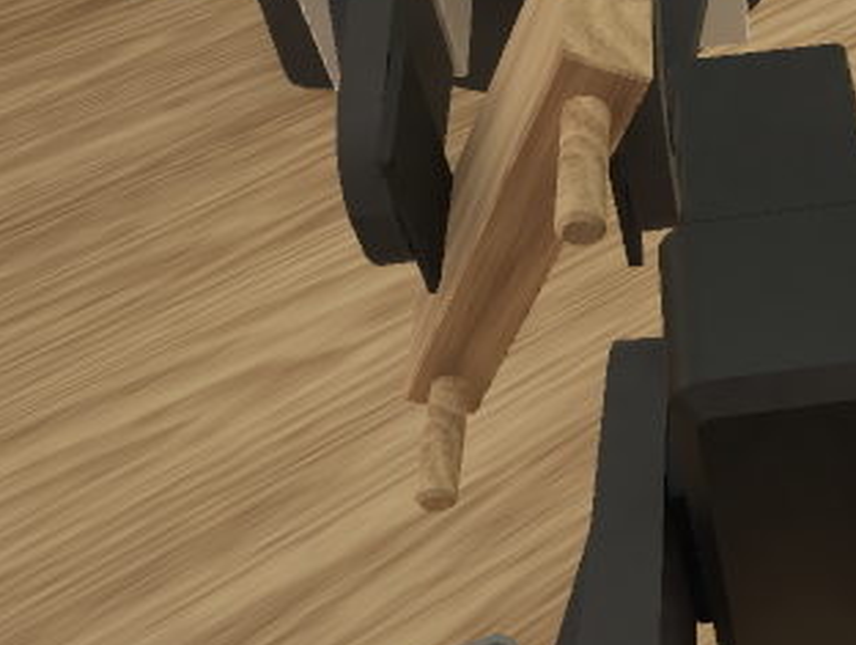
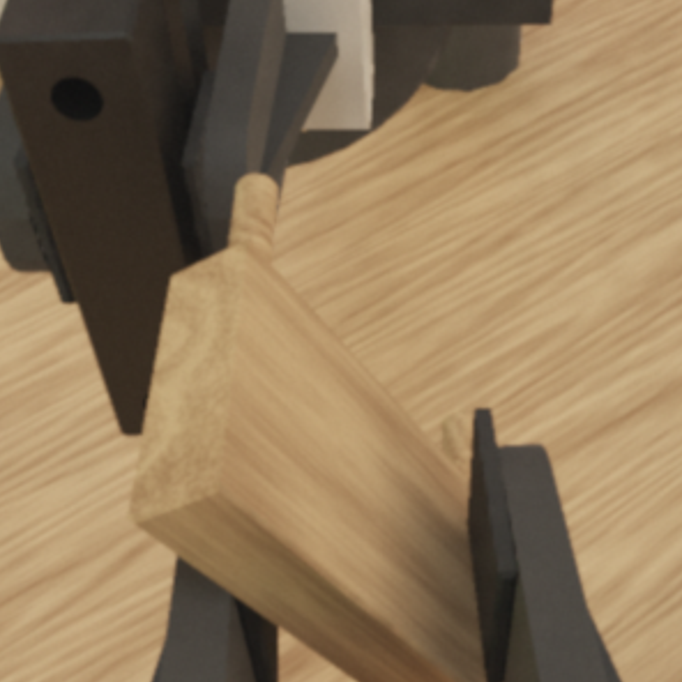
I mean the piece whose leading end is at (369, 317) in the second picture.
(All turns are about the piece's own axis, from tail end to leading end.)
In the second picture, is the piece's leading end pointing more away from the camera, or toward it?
Away
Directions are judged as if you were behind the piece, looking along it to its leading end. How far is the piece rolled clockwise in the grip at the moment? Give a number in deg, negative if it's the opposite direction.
-29
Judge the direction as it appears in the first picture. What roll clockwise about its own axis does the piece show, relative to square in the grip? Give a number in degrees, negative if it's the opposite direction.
29
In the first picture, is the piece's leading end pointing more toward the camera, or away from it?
Toward
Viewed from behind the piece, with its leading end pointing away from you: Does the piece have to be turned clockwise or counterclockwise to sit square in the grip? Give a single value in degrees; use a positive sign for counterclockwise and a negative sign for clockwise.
-29
